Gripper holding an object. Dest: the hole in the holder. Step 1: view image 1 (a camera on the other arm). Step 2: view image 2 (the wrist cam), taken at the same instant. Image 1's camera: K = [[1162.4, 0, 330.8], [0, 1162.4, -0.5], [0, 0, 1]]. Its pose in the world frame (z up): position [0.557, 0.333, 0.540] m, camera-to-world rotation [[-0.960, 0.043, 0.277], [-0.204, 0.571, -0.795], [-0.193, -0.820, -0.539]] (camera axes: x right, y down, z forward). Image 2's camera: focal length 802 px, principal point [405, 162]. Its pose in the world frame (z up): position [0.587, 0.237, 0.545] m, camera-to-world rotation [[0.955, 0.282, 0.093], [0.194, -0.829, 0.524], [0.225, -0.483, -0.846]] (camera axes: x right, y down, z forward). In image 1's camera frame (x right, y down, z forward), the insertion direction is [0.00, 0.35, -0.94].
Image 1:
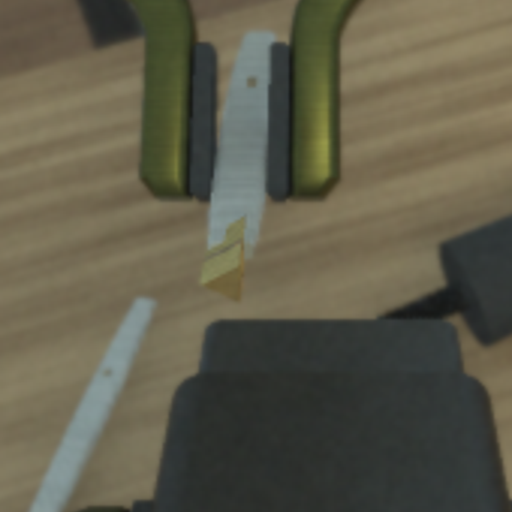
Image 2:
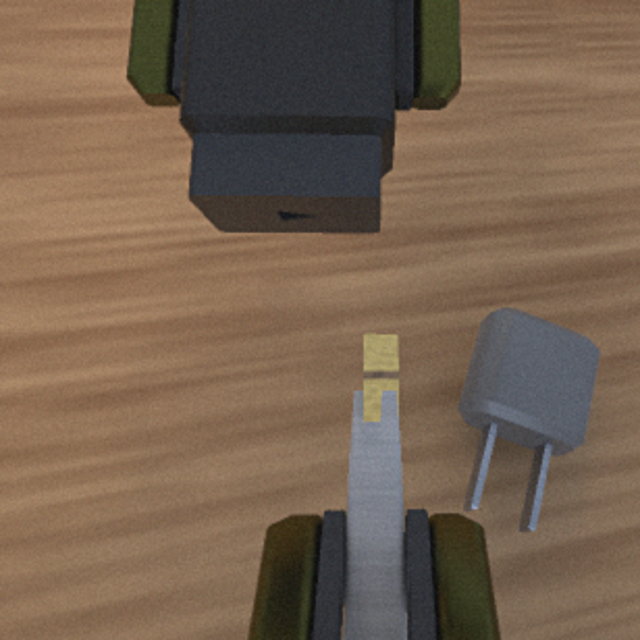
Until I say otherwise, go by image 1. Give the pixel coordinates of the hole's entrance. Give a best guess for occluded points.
[331, 419]
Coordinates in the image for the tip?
[226, 284]
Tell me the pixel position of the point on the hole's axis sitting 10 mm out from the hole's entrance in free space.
[331, 342]
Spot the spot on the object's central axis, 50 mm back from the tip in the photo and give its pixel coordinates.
[255, 69]
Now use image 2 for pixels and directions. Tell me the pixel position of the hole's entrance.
[292, 216]
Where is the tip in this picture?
[375, 334]
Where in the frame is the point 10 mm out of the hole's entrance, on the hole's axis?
[289, 304]
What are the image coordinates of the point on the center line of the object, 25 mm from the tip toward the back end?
[375, 597]
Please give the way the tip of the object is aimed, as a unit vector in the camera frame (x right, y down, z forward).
[-0.01, -0.96, 0.28]
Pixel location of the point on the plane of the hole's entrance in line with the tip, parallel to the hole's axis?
[376, 209]
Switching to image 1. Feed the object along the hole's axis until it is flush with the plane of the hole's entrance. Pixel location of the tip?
[211, 382]
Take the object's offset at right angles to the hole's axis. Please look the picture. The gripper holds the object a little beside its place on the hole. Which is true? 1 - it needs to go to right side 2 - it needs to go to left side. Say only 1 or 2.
1
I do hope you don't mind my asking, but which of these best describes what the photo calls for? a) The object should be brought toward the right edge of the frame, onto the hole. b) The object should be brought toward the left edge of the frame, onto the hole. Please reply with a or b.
a
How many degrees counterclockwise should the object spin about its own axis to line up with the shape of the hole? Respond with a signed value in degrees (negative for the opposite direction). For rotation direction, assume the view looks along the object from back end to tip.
0
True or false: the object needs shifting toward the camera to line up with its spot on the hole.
False
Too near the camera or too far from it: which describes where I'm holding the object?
Too near the camera.
